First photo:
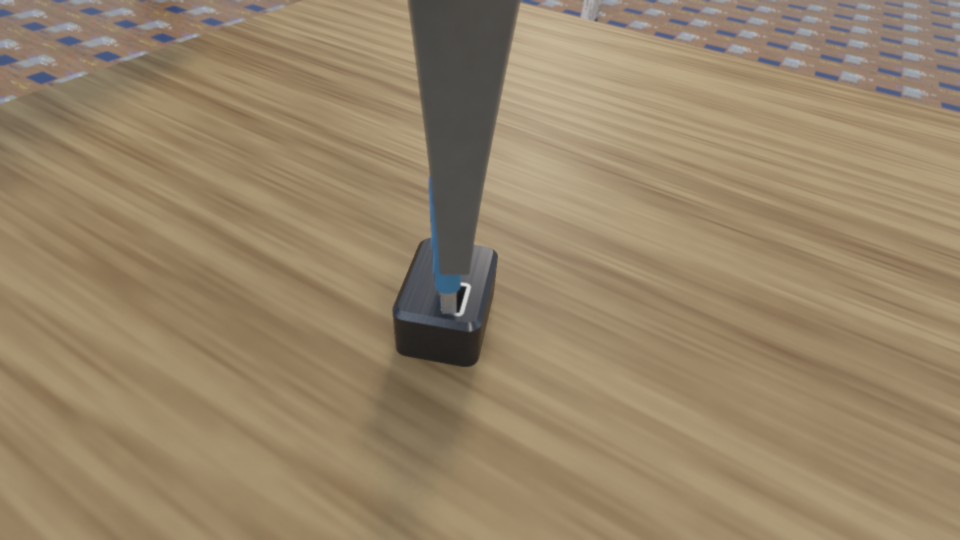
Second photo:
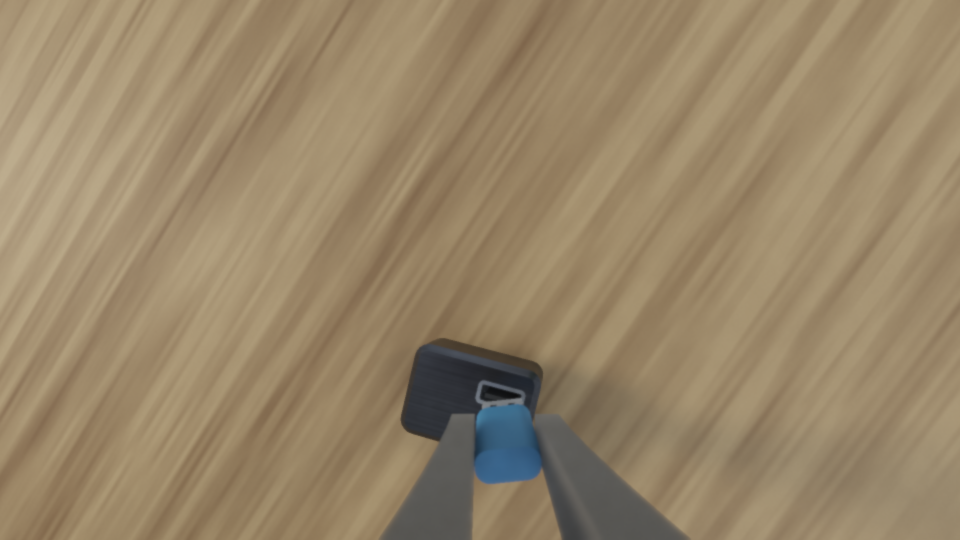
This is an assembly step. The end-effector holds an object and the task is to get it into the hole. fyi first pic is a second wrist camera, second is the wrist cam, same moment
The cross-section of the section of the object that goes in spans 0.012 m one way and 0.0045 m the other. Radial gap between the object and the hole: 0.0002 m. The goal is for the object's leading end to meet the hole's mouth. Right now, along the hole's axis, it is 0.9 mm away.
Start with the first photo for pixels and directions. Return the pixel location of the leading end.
[447, 298]
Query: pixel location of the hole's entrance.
[456, 298]
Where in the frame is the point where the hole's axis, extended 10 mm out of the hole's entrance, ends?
[457, 276]
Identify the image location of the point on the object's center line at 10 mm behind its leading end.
[446, 279]
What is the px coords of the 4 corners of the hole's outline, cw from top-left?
[452, 283], [467, 286], [459, 313], [444, 310]
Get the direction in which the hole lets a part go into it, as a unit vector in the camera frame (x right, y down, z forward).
[-0.06, 0.71, 0.70]
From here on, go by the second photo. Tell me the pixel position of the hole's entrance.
[500, 396]
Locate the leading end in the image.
[502, 407]
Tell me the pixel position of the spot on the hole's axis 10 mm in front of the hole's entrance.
[496, 404]
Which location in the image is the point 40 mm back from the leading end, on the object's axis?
[506, 453]
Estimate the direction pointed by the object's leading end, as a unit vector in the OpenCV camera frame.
[0.02, -0.02, 1.00]
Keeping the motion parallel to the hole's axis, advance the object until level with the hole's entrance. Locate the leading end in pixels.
[503, 406]
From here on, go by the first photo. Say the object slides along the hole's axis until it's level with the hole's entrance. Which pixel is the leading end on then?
[447, 300]
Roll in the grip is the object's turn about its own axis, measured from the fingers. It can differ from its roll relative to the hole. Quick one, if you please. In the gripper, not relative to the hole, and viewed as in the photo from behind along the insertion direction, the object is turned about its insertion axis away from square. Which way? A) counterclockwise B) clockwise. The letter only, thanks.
A
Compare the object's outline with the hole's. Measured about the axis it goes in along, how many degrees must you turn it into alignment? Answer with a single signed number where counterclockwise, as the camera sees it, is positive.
-20 degrees
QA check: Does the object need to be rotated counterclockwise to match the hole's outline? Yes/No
No
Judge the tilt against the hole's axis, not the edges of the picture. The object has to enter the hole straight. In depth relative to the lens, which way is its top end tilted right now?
Toward the lens
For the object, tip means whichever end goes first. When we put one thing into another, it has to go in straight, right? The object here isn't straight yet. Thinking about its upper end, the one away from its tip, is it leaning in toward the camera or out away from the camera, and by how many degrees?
In toward the camera, 8 degrees.
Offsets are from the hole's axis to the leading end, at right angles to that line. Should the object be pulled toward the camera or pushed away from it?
pushed
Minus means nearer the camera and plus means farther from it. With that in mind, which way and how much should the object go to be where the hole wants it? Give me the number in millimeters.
+1 mm
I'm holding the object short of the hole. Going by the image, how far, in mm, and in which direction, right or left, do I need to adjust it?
3 mm, right
